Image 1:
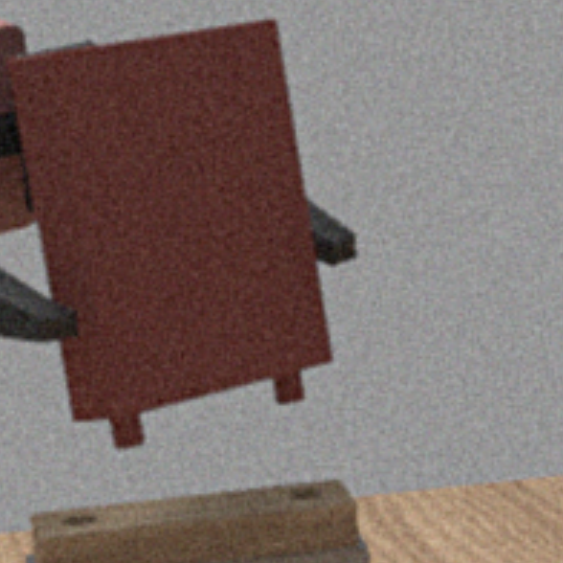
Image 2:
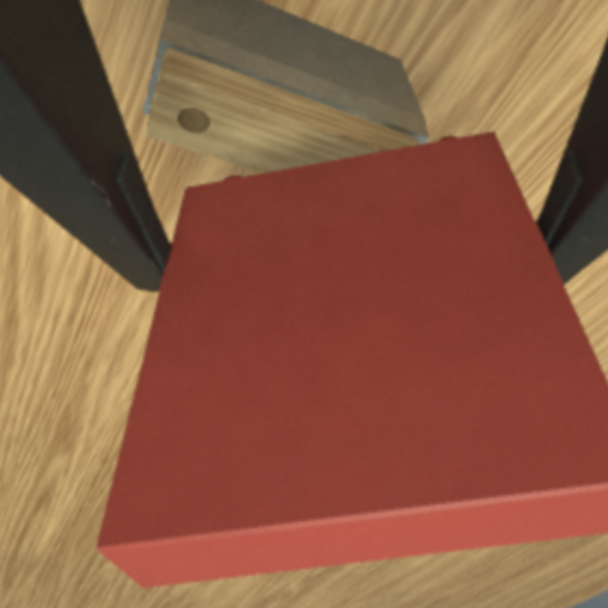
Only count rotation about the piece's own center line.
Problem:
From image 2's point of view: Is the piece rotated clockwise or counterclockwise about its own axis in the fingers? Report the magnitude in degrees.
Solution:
Counterclockwise, 10°
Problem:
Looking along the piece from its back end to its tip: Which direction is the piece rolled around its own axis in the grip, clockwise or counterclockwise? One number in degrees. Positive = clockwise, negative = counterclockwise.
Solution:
-10
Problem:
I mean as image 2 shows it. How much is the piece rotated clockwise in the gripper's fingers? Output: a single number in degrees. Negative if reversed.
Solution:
-10
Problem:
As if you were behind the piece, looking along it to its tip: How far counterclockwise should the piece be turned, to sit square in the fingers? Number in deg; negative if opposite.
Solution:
-10
